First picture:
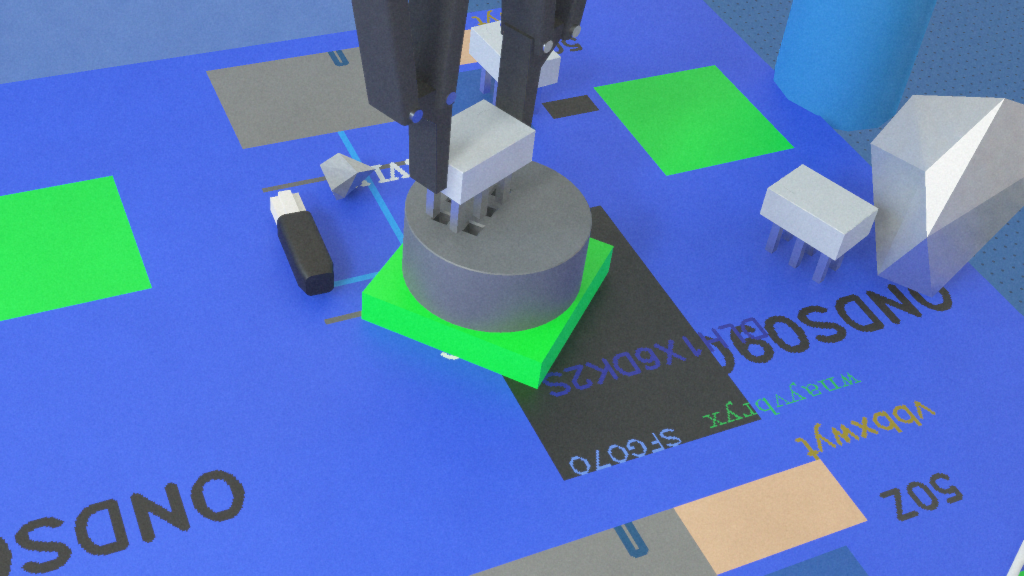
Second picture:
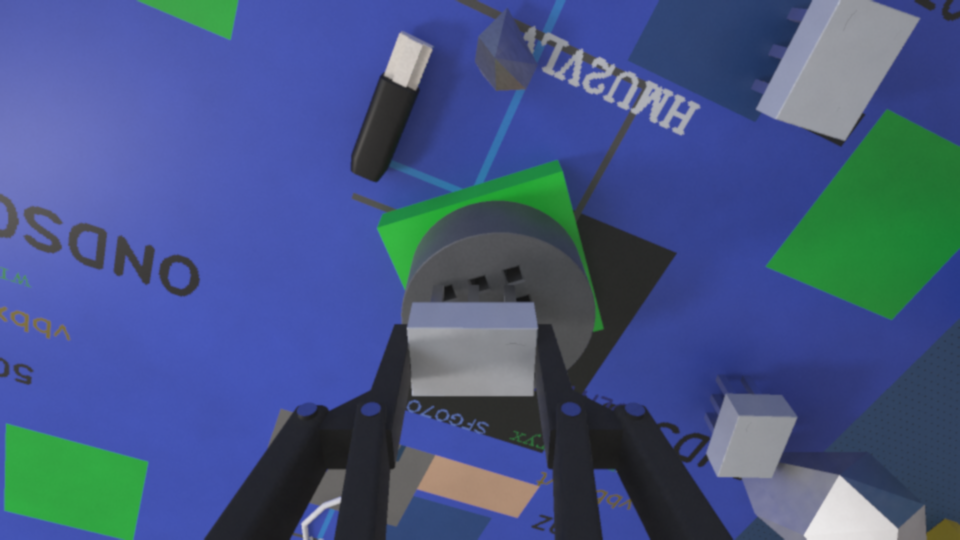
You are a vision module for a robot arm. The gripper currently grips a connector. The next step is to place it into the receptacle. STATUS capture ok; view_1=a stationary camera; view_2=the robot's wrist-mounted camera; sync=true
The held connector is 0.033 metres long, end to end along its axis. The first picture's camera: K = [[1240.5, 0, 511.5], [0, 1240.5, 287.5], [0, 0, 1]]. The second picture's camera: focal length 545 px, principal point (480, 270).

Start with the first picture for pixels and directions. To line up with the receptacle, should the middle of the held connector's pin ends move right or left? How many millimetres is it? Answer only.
right, 1.6 mm
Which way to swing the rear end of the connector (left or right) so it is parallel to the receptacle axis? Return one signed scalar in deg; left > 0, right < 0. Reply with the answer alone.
0
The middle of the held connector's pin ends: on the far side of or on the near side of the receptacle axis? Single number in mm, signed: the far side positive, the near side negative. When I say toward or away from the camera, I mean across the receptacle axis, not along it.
-3.7
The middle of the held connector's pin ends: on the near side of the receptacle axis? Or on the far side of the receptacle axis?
near side
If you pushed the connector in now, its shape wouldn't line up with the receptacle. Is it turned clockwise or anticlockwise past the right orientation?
It's turned clockwise past it.
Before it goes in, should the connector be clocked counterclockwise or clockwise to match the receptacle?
counterclockwise
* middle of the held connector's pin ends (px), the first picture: (467, 206)
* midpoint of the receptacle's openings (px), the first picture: (472, 204)
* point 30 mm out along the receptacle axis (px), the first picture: (478, 138)
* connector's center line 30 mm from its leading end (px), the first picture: (473, 140)
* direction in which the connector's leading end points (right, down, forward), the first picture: [-0.09, 0.73, 0.68]
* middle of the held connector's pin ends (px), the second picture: (474, 304)
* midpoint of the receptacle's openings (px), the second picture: (485, 299)
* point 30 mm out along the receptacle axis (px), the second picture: (486, 352)
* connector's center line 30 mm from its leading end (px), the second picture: (472, 358)
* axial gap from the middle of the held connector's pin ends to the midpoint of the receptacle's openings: 1.5 mm
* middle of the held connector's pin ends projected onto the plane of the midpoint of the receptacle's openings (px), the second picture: (474, 302)
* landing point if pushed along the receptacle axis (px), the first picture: (467, 210)
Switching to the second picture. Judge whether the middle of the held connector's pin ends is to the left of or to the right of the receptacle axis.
left
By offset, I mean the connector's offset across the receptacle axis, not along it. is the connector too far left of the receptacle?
yes
